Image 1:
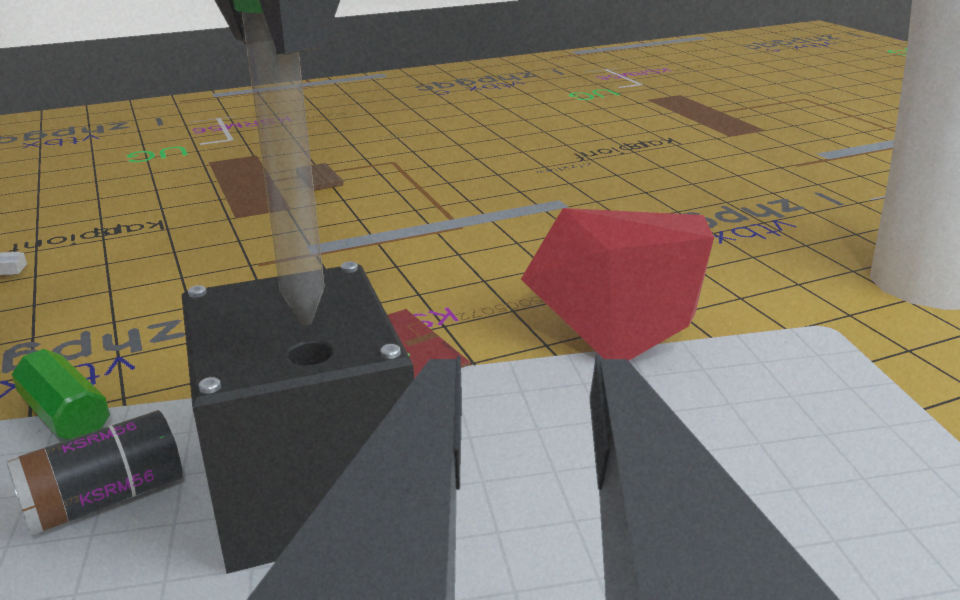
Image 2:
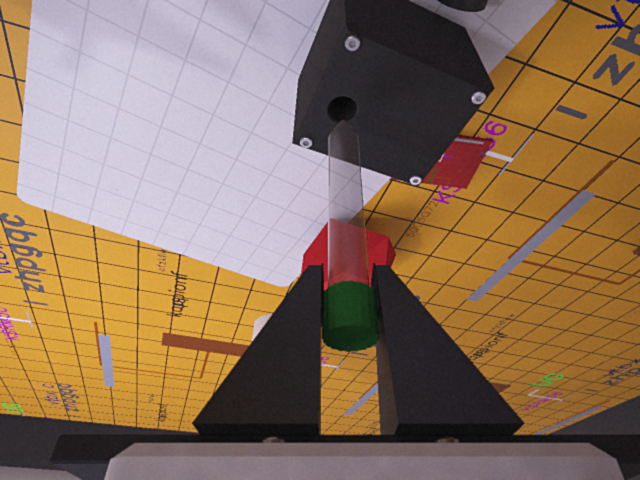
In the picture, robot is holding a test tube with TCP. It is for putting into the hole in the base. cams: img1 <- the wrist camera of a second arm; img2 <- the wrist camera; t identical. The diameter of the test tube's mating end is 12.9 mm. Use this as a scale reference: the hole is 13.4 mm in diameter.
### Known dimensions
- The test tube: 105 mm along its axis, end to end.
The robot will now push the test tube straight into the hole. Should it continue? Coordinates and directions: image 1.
Yes. It's lined up and straight, so guide it straight in.

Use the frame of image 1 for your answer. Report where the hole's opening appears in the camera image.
[310, 352]

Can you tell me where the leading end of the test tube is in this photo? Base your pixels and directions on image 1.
[306, 322]

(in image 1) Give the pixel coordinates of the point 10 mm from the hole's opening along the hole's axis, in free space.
[306, 323]

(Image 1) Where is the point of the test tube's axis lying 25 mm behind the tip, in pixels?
[297, 246]

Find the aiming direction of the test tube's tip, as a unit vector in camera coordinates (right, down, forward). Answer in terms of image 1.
[0.01, 0.88, 0.47]

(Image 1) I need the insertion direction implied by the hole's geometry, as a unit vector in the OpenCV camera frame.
[0.02, 0.88, 0.47]

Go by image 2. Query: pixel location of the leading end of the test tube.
[343, 123]

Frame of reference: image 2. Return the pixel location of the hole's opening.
[342, 110]

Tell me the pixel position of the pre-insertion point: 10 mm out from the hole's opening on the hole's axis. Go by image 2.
[343, 122]

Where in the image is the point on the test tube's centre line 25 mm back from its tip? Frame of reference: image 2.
[344, 158]

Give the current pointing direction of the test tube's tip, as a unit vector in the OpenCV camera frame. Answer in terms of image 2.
[0.00, -0.75, 0.66]

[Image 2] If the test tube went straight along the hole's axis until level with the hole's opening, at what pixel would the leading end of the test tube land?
[342, 110]

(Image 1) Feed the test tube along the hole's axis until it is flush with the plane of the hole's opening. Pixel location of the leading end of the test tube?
[310, 352]
